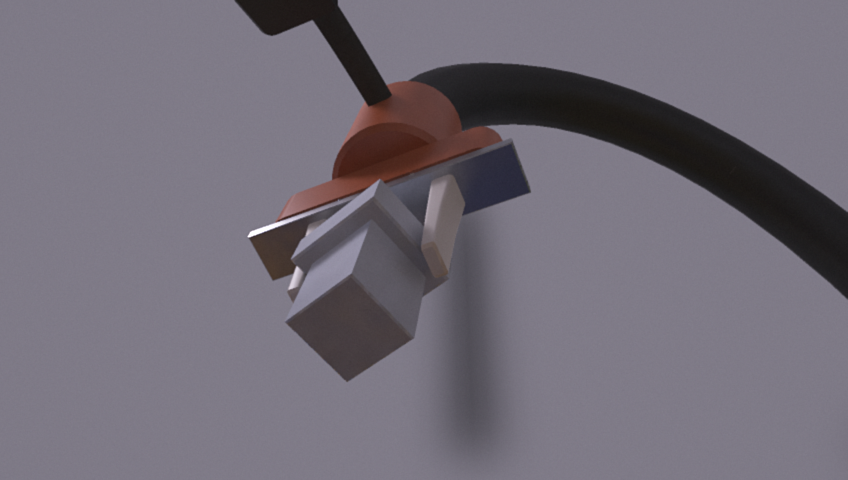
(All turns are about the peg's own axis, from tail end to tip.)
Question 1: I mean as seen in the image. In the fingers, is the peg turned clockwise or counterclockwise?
counterclockwise

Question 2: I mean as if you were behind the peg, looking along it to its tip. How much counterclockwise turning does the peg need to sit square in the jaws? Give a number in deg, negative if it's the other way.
18

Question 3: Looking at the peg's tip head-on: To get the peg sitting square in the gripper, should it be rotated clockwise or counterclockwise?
clockwise

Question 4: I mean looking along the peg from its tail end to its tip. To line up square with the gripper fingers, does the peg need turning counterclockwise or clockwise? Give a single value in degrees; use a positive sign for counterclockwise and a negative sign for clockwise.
18
